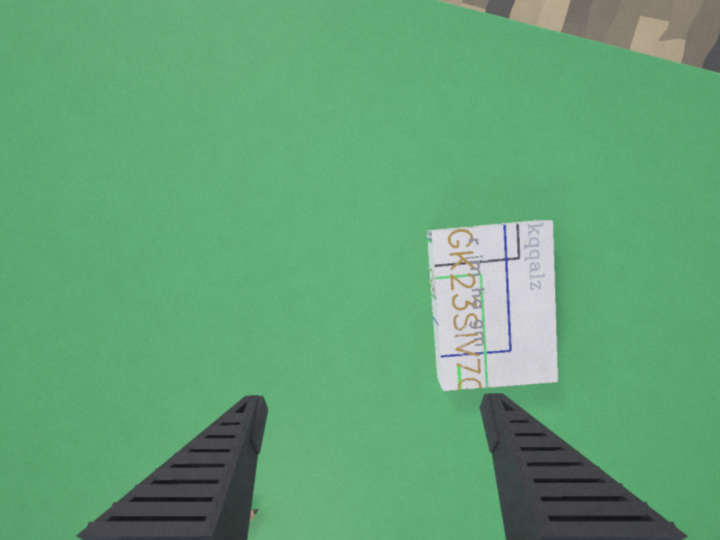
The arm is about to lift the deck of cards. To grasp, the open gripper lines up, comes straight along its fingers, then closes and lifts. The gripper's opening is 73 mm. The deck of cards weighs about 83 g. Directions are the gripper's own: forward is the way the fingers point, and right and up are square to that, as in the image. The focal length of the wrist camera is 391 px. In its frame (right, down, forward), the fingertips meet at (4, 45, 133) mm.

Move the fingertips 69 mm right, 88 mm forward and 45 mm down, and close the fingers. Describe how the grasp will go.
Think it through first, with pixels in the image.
Open fingertips: (426, 301) and (553, 299)
Their height above the table: 5 mm
Way in: clear.
The fingers overlap it by 19 mm from their tips.
Width at the pads: 64 mm
Once gripped, the pads press on it about 5° from head-on.
Weight: about 83 g
Center of mass: (491, 304)
The pads can hold that.
Answer: It's held firmly, and lifts cleanly.
